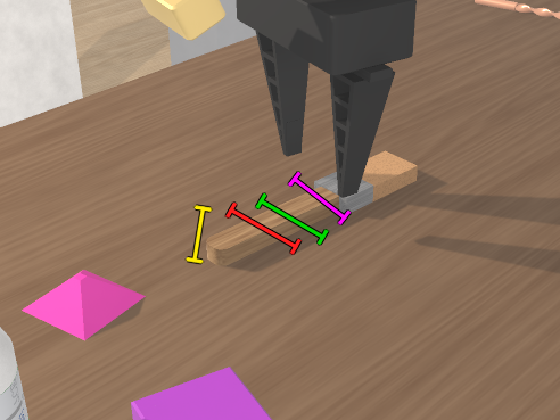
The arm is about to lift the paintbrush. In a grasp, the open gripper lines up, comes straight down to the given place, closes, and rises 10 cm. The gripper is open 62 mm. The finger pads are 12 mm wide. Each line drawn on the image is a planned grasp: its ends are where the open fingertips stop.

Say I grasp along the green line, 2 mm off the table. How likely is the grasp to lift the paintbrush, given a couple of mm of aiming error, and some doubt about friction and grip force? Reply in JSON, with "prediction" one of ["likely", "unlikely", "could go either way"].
{"prediction": "likely"}
